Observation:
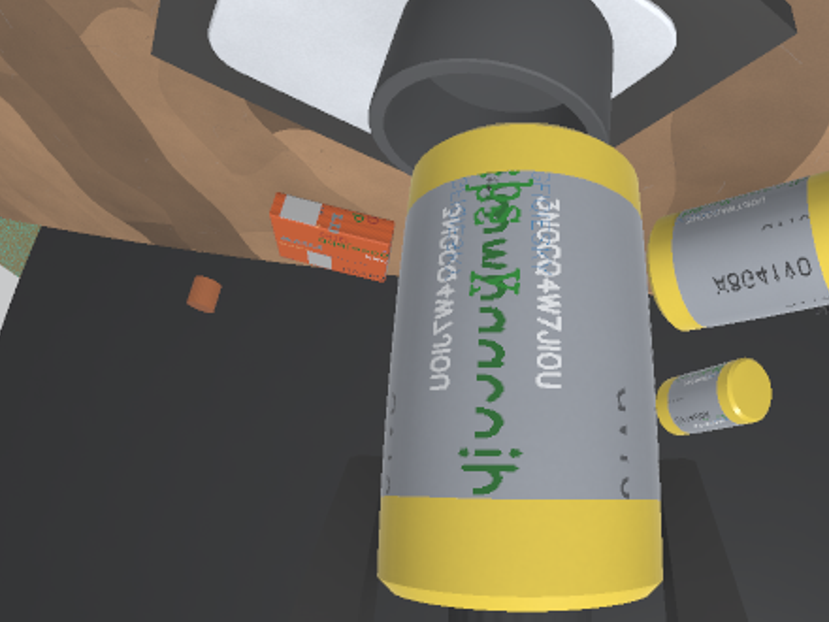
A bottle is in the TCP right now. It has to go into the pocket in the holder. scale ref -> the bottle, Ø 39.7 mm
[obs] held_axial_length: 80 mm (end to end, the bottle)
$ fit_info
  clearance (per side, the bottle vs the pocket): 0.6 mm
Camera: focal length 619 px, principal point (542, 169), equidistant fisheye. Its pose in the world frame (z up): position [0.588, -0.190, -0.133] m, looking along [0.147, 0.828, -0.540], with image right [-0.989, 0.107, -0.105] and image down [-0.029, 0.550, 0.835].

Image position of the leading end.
(524, 183)

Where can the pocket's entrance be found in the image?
(485, 144)

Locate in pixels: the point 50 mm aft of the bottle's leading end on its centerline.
(520, 477)

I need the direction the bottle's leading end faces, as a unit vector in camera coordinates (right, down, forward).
[0.00, -0.84, 0.54]

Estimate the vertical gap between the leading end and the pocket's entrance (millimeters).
11 mm

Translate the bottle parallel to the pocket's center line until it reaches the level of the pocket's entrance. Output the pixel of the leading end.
(531, 134)

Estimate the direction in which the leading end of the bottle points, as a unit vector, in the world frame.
[0.10, -0.01, -0.99]

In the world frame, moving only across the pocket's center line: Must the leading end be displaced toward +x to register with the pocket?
Yes

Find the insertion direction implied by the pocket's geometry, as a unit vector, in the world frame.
[0.00, 0.00, -1.00]

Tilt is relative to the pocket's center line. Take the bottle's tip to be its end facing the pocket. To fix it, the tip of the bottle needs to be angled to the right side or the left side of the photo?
It needs to be angled to the right side.

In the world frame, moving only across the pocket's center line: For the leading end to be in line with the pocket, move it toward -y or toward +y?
+y

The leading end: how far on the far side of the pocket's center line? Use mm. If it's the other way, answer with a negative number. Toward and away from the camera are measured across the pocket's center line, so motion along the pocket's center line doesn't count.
-6

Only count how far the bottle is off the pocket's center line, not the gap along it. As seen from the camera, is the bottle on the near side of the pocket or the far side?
near
